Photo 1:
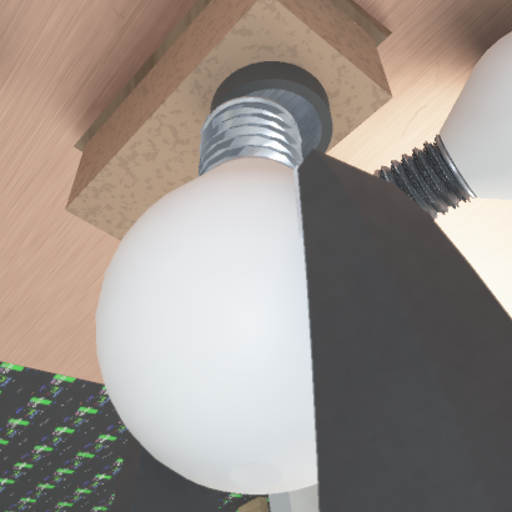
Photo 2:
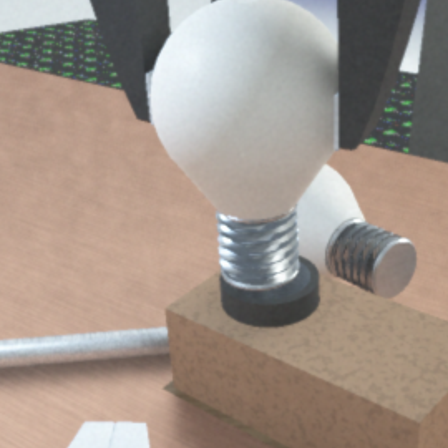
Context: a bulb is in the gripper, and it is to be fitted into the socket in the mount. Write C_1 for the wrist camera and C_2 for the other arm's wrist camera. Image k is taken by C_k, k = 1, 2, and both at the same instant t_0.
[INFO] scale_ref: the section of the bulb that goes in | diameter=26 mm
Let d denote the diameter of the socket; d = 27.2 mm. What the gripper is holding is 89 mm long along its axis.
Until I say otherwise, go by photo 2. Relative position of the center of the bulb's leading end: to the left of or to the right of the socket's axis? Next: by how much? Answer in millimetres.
Left, 3.0 mm
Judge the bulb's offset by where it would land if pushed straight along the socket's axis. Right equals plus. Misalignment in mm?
-3.0 mm
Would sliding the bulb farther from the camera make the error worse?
No
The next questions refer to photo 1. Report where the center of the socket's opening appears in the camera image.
(270, 132)
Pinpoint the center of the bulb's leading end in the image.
(250, 135)
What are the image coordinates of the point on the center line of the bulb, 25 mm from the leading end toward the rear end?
(251, 199)
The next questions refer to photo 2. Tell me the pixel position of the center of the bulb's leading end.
(259, 270)
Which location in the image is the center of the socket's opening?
(269, 276)
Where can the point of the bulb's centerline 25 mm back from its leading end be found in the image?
(256, 202)
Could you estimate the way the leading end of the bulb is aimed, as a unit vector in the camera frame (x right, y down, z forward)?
[0.09, 0.88, 0.47]
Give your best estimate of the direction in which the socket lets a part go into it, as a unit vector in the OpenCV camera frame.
[0.09, 0.88, 0.47]
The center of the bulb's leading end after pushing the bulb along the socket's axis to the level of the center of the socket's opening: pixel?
(260, 285)
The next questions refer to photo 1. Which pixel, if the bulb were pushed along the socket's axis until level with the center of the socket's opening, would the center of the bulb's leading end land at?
(250, 122)
